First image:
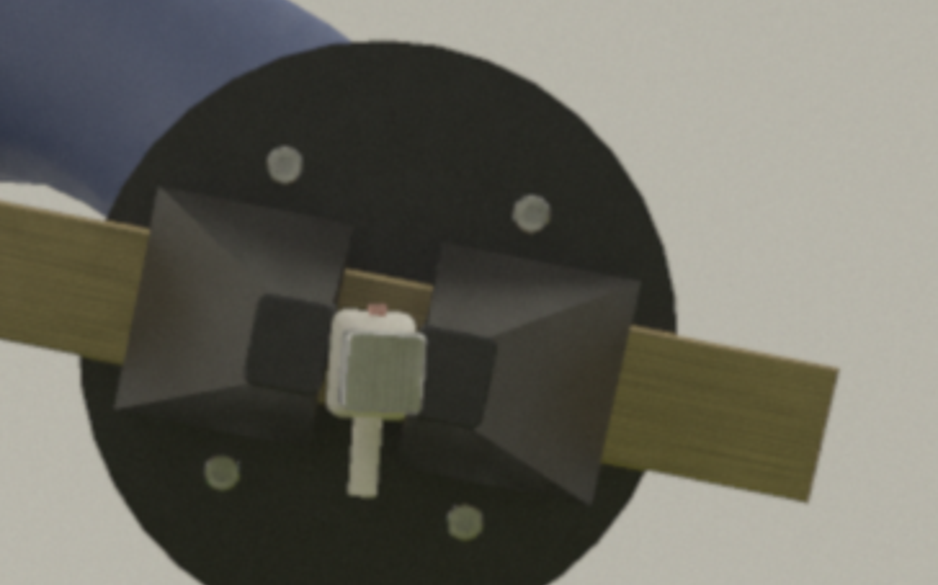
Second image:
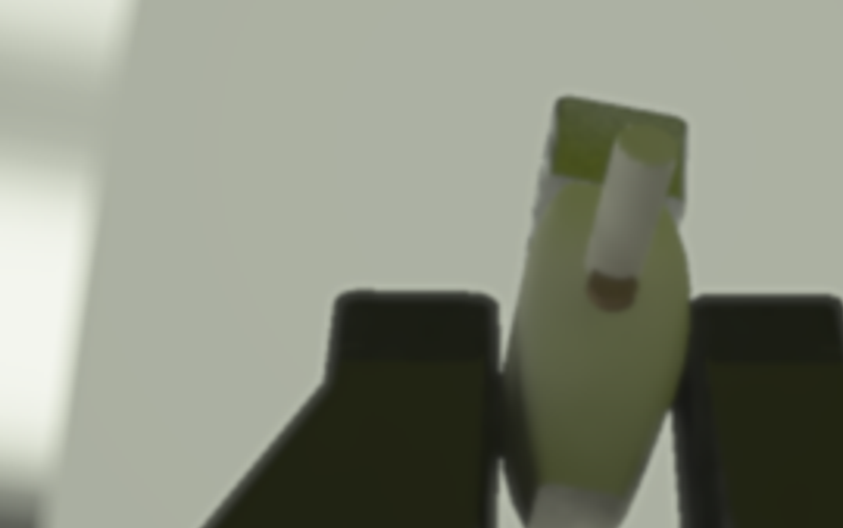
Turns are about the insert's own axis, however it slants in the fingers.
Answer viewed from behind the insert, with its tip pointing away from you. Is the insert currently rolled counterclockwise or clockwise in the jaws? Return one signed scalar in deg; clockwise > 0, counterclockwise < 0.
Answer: 8
